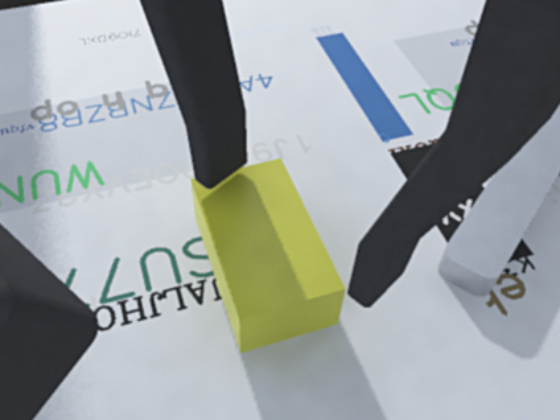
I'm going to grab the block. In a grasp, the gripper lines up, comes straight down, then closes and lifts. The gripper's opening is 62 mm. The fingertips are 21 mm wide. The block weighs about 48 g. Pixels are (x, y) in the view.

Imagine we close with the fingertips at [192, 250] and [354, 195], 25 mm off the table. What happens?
The fingers miss it, and close on air.
